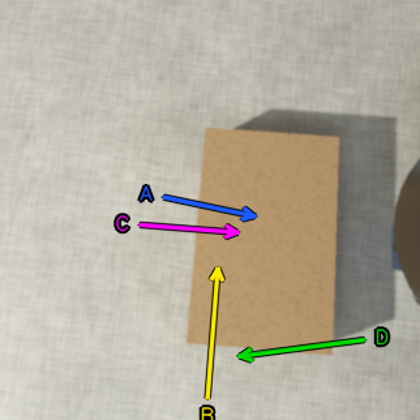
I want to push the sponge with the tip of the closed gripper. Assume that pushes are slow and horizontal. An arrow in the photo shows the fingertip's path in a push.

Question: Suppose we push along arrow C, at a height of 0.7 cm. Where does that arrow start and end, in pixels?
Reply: From [140, 224] to [236, 232]

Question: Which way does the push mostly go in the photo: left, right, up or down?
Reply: right

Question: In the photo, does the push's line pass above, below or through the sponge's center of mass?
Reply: Through it

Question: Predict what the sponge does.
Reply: It slides along with almost no turn.
